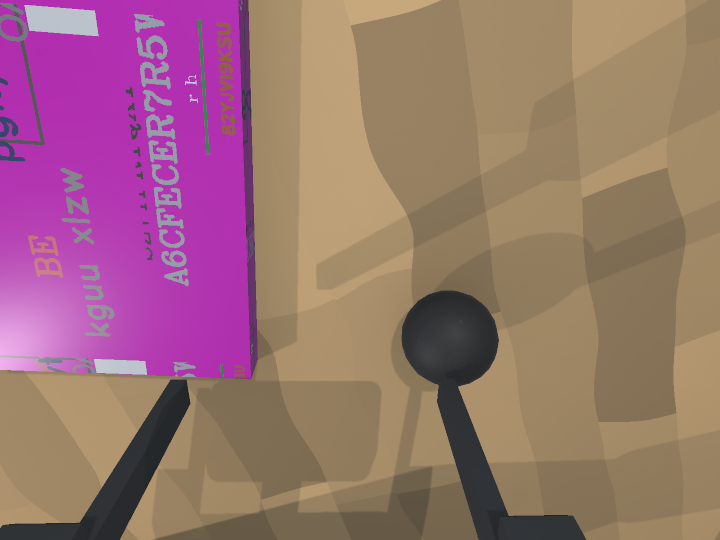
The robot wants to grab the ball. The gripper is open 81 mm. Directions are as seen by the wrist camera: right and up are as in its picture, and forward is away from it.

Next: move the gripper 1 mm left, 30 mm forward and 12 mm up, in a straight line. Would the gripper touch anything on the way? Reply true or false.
true

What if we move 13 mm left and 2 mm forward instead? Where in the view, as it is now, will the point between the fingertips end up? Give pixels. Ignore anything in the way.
(276, 387)

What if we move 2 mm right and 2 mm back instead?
(319, 390)
